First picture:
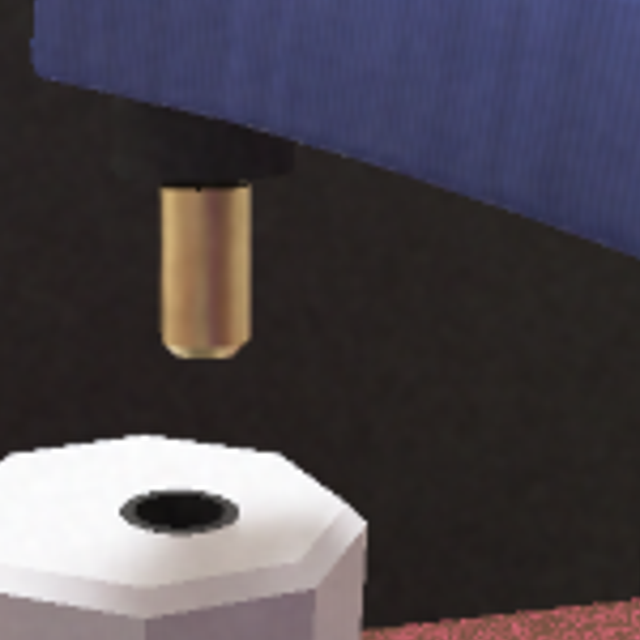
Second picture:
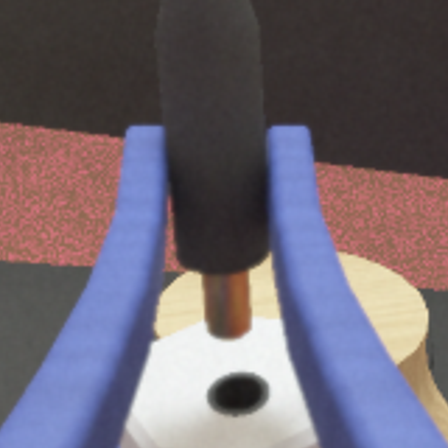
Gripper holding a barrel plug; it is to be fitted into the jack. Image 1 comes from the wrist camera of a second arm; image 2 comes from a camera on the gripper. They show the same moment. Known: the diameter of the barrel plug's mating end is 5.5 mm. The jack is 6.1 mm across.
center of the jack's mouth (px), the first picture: [179, 511]
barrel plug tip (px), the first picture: [205, 352]
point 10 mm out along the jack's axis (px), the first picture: [180, 366]
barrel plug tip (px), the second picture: [229, 332]
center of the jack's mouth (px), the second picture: [238, 393]
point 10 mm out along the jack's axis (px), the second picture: [230, 329]
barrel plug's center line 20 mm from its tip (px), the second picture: [218, 179]
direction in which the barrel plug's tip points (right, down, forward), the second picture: [0.06, 0.92, 0.40]
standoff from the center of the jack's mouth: 11.4 mm
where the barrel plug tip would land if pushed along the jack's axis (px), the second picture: [239, 406]
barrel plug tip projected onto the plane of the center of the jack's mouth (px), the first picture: [202, 521]

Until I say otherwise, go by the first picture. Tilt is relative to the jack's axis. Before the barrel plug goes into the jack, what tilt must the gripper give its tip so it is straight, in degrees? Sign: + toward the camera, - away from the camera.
-5°

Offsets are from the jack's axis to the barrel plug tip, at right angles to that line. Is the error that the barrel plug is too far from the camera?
No

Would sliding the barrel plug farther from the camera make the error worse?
No

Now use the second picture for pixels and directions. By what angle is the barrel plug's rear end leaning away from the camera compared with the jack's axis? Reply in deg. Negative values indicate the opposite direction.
5

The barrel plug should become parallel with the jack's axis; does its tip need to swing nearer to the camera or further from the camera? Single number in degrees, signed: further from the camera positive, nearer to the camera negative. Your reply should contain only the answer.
5
